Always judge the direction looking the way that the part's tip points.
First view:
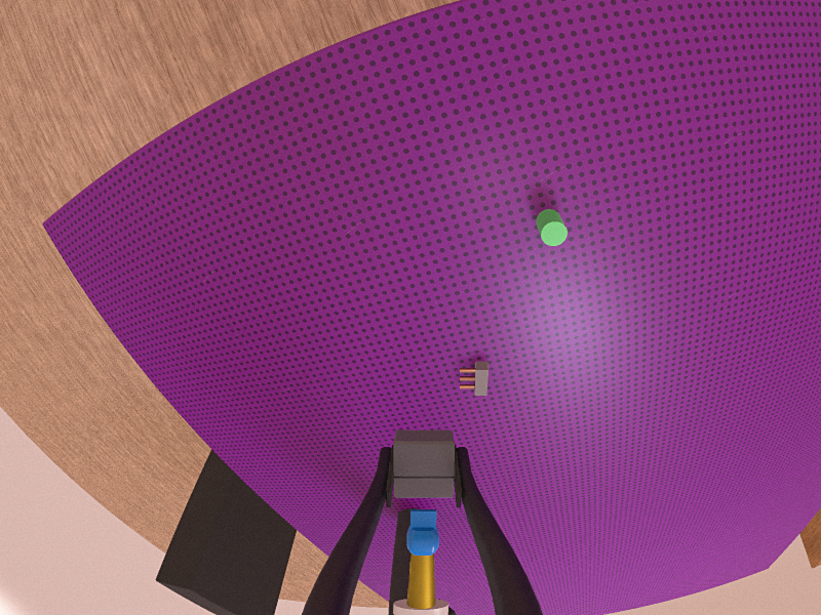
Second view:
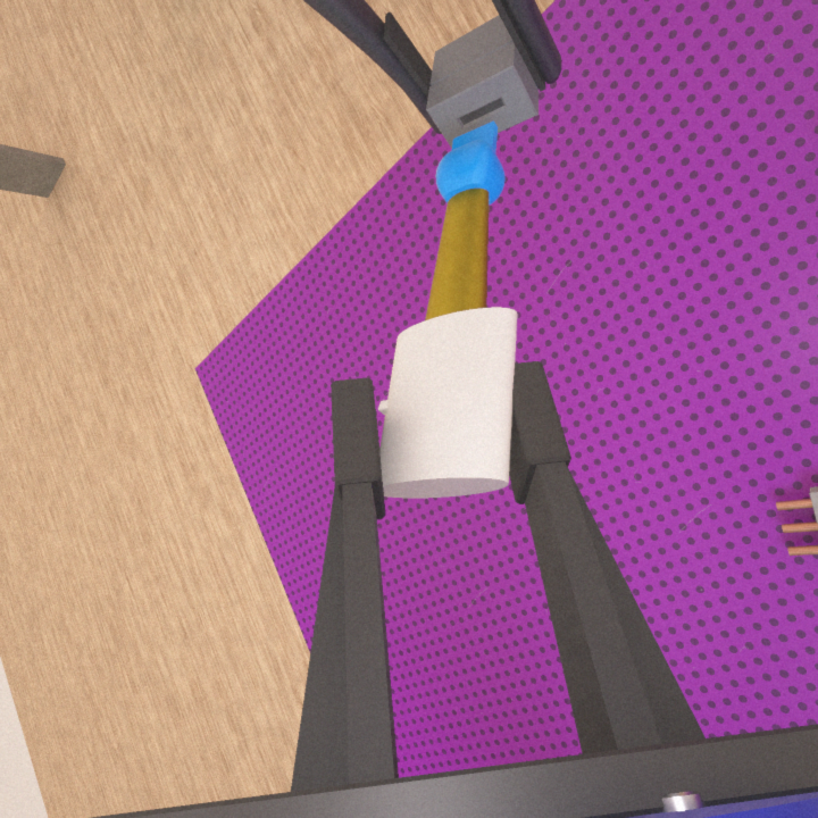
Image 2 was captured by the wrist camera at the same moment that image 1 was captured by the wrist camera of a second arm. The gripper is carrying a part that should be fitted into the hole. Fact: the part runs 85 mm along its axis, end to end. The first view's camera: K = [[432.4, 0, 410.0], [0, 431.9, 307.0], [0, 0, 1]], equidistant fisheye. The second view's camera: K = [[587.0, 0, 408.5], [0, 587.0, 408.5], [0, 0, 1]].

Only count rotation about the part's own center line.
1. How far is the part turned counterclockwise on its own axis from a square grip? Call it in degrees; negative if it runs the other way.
32
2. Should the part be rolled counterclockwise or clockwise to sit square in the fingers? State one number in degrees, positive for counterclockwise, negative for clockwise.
-32
